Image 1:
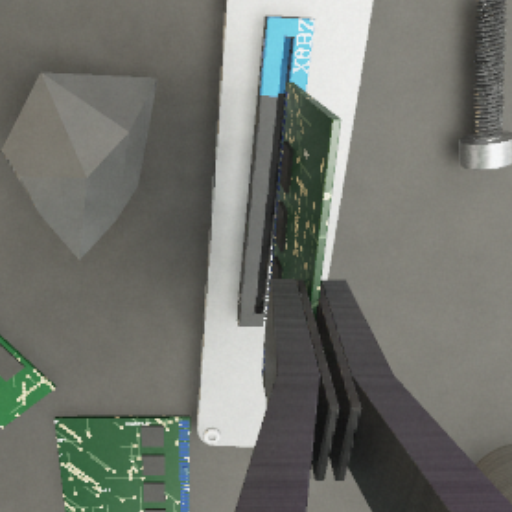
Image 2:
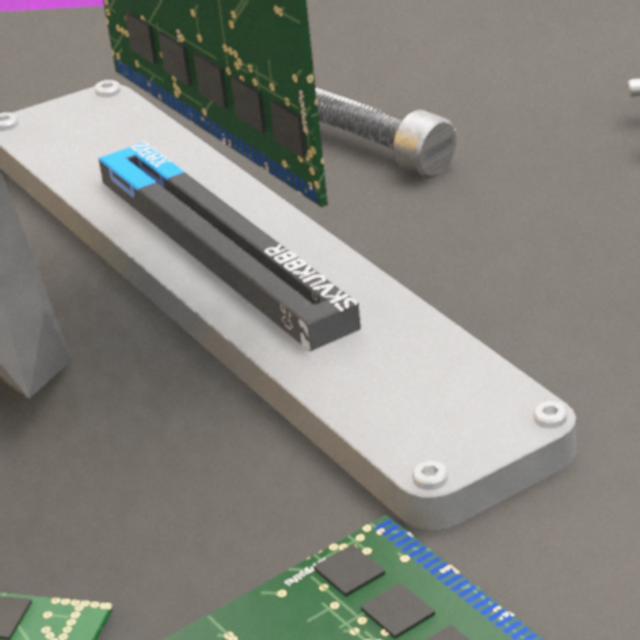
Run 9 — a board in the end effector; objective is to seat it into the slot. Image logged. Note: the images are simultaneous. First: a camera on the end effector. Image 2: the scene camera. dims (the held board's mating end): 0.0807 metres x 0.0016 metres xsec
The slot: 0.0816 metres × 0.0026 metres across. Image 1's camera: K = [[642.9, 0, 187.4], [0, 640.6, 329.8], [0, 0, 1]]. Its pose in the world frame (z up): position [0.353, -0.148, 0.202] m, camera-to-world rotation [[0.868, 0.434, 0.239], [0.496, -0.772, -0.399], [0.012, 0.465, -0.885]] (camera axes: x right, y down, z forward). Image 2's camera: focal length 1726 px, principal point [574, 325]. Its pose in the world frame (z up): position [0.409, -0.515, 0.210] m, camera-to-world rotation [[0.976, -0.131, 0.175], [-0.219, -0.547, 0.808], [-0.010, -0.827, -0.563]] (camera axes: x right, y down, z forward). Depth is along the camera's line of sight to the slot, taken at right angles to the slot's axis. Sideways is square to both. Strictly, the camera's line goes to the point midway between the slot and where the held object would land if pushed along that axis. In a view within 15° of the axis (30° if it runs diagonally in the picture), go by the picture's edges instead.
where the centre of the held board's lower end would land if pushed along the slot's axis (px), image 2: [229, 240]
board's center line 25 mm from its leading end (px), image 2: [198, 23]
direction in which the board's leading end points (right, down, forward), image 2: [0.01, 0.83, 0.56]
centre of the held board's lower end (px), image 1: [275, 244]
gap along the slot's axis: 25.8 mm
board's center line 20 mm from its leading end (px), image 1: [286, 273]
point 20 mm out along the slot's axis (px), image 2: [207, 143]
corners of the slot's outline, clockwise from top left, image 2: [128, 159], [138, 155], [322, 297], [312, 302]

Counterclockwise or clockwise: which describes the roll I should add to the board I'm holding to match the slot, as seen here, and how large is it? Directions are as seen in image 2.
Clockwise, 2°.

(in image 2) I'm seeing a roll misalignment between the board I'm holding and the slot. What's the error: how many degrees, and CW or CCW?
2° CCW
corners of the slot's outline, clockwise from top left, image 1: [284, 41], [294, 42], [263, 311], [255, 311]
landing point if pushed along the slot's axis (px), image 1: [264, 214]

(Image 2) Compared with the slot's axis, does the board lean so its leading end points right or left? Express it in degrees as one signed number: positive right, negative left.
0
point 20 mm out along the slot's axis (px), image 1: [282, 210]

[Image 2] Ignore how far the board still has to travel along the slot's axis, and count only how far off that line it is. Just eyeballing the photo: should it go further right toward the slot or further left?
It should go further left.

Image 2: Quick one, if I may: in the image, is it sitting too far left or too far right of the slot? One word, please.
right
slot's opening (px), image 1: [272, 189]
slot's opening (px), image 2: [219, 224]
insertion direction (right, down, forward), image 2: [0.01, 0.83, 0.56]
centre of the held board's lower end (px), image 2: [214, 134]

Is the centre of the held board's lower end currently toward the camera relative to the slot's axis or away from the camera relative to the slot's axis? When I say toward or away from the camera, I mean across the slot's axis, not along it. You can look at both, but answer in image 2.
toward

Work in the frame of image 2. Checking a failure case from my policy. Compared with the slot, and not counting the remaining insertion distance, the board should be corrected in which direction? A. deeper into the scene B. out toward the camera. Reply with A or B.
A
